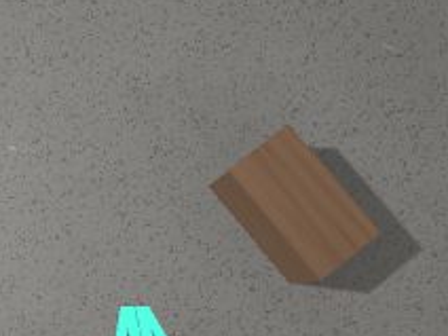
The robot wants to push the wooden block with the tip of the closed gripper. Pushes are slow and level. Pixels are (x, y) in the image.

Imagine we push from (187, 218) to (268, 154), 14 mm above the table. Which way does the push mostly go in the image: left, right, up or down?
right

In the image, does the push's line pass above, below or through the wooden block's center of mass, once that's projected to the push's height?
Above it

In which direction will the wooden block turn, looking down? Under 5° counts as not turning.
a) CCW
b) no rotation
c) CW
c
